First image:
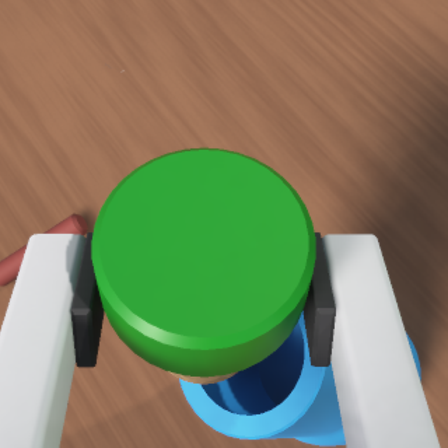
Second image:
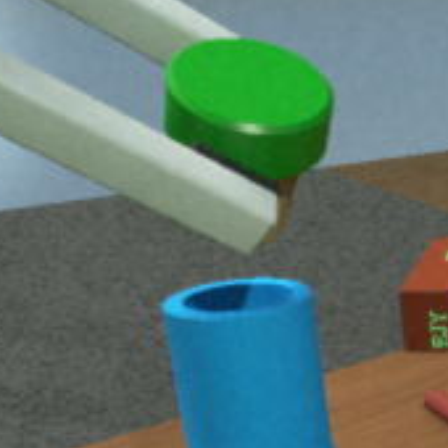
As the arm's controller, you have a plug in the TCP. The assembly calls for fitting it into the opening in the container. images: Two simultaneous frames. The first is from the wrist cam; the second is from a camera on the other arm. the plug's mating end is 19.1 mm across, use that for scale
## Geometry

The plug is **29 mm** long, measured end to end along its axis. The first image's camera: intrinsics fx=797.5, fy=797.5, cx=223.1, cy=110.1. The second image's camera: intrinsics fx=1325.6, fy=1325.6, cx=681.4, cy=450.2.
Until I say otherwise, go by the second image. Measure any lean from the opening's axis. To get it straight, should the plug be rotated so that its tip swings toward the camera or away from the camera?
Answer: Toward the camera
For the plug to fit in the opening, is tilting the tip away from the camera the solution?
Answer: No
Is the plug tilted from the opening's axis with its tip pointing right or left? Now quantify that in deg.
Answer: 10.9° left
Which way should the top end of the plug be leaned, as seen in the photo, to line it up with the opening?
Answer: Left
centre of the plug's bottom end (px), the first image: (203, 330)
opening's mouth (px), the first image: (247, 351)
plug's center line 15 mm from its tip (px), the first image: (204, 287)
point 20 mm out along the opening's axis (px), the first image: (191, 340)
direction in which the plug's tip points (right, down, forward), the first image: [-0.02, 0.60, 0.80]
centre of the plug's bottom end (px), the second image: (237, 219)
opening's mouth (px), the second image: (237, 296)
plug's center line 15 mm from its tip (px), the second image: (244, 151)
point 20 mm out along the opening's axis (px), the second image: (220, 187)
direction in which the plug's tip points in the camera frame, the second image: [-0.31, 0.67, 0.68]
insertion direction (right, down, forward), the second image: [0.02, 0.92, 0.38]
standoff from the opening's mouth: 14.0 mm
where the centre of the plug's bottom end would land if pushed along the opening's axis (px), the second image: (249, 294)
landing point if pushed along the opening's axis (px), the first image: (241, 339)
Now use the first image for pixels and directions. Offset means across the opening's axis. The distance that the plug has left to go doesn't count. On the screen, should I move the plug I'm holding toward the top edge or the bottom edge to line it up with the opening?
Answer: bottom
